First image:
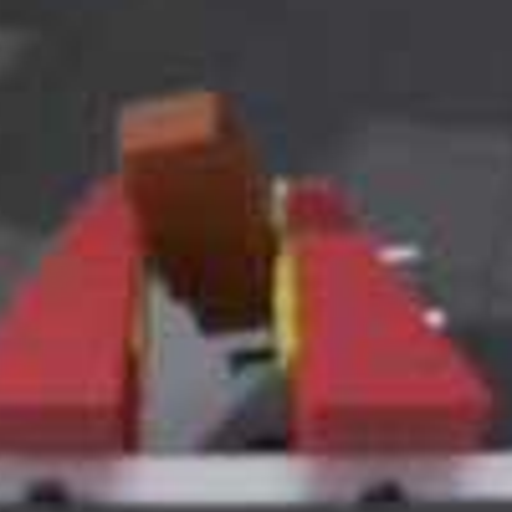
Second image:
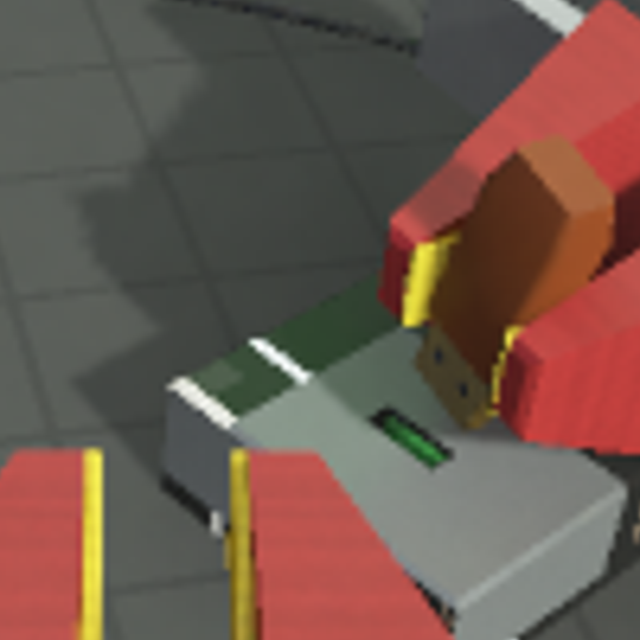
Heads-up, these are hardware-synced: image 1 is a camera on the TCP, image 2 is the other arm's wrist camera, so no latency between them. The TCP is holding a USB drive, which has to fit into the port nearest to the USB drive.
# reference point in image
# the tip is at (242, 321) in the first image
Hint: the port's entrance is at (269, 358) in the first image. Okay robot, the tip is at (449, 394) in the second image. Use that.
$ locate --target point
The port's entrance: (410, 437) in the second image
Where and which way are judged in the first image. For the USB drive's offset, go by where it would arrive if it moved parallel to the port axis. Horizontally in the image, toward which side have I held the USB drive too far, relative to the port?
The left.
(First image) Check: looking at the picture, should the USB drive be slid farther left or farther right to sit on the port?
Farther right
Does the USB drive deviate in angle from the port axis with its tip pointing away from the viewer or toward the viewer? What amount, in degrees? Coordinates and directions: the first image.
away, 4 deg
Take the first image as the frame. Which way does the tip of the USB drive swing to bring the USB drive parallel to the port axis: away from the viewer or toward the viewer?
toward
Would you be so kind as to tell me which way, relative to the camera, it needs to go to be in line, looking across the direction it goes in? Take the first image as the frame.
Away from the camera
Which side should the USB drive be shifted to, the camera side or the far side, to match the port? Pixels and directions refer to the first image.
The far side, 1.4 mm.
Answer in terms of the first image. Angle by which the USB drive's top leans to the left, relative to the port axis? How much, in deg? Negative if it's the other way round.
+13
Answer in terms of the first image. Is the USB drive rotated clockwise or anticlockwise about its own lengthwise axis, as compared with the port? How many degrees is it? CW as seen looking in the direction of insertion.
clockwise, 10 deg
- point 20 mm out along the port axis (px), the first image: (276, 273)
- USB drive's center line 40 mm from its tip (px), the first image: (170, 131)
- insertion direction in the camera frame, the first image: [0.00, 0.64, 0.77]
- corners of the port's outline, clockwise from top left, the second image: (364, 419), (389, 404), (456, 454), (432, 470)
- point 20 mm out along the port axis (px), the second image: (432, 321)
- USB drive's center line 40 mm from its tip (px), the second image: (562, 184)
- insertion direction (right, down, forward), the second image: [-0.06, 0.68, 0.73]
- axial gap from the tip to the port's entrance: 10.7 mm
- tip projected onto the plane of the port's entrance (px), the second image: (437, 454)
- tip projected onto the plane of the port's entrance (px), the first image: (240, 365)
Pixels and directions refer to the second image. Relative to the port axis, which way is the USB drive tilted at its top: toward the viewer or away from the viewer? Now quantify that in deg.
toward, 8 deg
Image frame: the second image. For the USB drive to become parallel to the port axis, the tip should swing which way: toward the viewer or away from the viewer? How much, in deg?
toward, 8 deg
